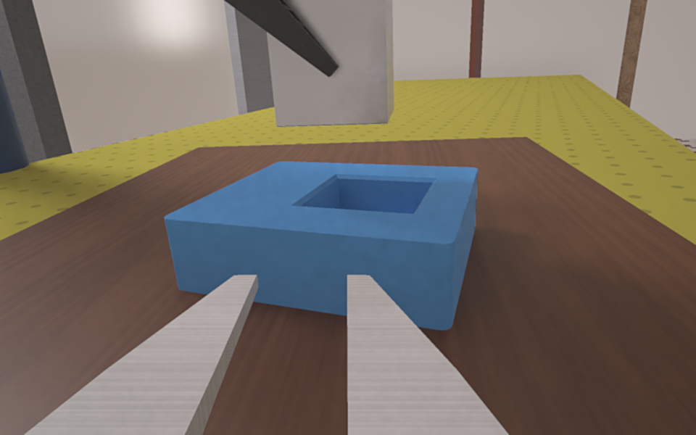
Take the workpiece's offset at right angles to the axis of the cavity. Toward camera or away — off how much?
11.7 mm away from the camera.

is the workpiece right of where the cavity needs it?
no
